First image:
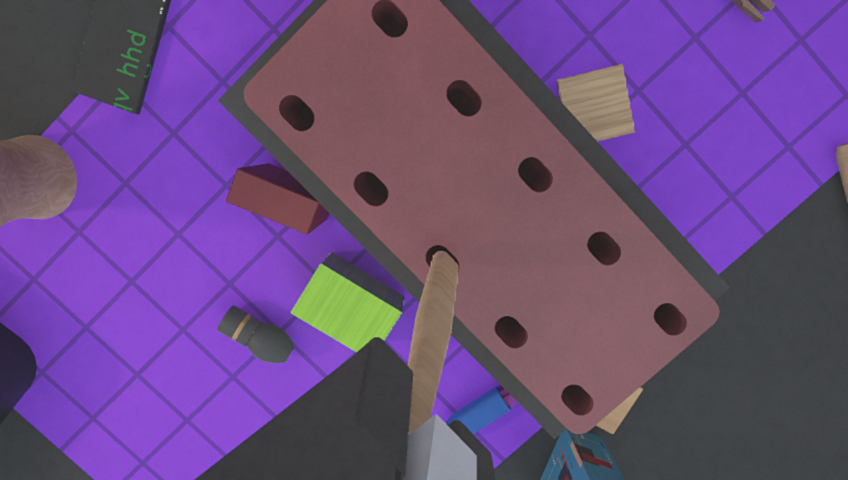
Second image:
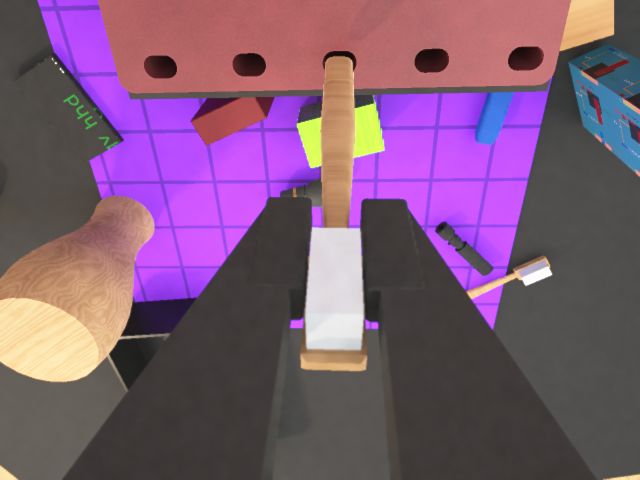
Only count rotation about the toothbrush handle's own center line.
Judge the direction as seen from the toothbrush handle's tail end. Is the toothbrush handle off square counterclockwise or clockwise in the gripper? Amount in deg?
0°

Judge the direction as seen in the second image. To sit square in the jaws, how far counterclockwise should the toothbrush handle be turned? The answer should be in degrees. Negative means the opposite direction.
0

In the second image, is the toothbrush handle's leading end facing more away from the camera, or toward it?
away
